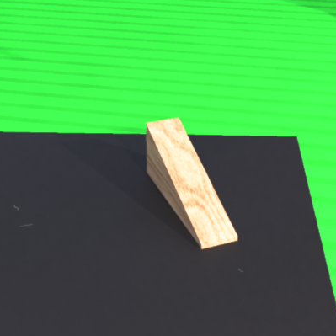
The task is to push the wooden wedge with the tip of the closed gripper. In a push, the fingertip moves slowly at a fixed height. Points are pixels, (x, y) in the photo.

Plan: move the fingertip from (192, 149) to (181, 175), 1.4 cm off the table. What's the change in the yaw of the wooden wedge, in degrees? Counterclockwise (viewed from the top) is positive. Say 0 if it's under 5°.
24
